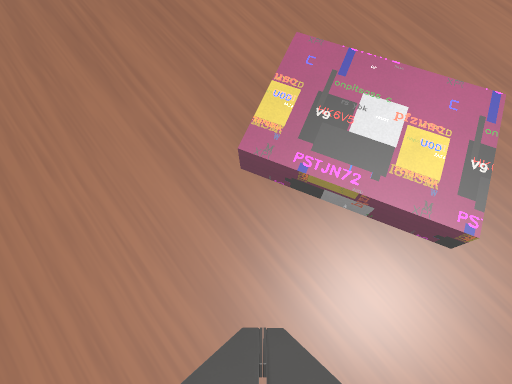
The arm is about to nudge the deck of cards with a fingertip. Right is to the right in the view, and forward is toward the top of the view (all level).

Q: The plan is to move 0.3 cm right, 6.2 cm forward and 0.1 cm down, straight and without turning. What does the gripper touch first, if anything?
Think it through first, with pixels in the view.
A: Path of the gripper's tip: (262, 333) to (268, 158)
Height above the table: 1.2 cm to 1.2 cm
After 5.4 cm, a finger hits the deck of cards at (285, 170).
Answer: The deck of cards

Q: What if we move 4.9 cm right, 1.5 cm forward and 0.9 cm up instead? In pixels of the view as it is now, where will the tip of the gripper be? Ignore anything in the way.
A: (424, 279)

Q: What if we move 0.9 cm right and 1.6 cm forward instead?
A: (289, 279)
